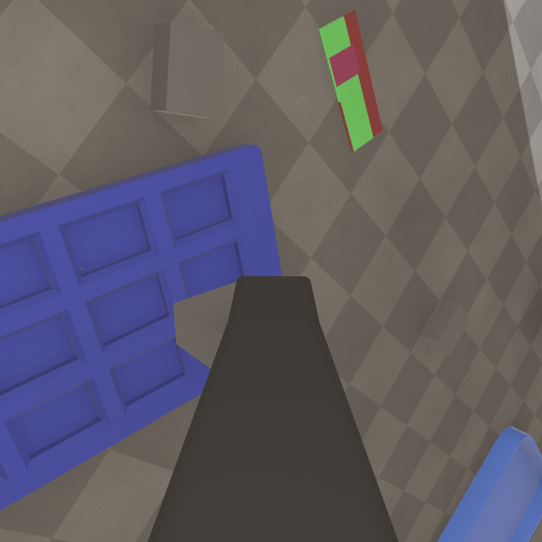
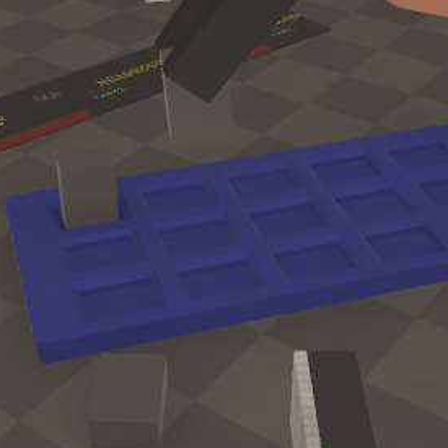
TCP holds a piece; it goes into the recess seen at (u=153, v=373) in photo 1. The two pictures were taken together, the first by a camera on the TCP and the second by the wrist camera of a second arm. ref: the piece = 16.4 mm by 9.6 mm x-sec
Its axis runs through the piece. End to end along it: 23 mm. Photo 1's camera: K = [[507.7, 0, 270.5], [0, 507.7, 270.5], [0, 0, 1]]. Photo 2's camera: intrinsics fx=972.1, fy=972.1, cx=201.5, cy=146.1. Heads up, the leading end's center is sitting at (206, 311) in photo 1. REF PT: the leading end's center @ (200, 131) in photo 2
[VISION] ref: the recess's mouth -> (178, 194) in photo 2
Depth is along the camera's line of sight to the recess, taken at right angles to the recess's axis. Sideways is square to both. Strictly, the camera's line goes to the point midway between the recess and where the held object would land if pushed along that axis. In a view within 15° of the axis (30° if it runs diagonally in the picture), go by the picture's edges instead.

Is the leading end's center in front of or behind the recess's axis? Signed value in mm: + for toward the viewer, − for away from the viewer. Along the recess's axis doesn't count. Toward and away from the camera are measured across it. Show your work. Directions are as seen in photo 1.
Photo 1: leading end at (206, 311), recess at (153, 373)
Photo 2: leading end at (200, 131), recess at (178, 194)
Let g be the gap along the axis, d the offset away from photo 1's camera, and s the offset downward in photo 1
s ≈ -20.2 mm
In photo 1 it looks -0.6 mm out along the axis: 0.58 g + 0.81 d + 0.09 s = -0.6
In photo 2 it looks 16.7 mm out along the axis: 0.84 g + 0.38 d + 0.38 s = 16.7
Solving: g = 41.9 mm, d = -28.5 mm
Final answer: 28.5
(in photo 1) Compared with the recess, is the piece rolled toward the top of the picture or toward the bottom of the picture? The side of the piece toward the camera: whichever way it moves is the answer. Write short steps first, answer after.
Across its leading end, its midline runs from (205, 291) to (207, 331)
Matched to the recess, that would run from (203, 292) to (210, 329)
So it's rolled about 8° toward the top of the picture
Final answer: Up
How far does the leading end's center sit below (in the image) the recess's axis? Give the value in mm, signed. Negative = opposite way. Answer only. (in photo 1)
-20.2
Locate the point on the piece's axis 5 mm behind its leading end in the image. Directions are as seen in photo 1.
(220, 319)
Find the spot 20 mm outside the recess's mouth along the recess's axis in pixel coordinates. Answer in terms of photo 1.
(185, 401)
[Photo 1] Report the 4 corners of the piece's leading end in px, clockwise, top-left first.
(172, 303), (235, 281), (236, 319), (175, 343)
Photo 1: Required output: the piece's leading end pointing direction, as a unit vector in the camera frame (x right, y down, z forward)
[-0.66, -0.29, 0.69]
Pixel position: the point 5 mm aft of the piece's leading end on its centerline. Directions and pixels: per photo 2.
(199, 114)
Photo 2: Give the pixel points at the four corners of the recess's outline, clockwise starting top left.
(141, 188), (203, 178), (216, 200), (151, 211)
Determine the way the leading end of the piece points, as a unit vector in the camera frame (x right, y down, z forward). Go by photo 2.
[0.09, 0.89, 0.44]
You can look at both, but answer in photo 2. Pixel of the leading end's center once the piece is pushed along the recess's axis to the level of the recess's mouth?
(203, 259)
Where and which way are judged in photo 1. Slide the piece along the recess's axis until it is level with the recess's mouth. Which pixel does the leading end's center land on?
(129, 266)
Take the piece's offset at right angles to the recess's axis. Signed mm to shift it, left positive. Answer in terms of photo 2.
7.0 mm
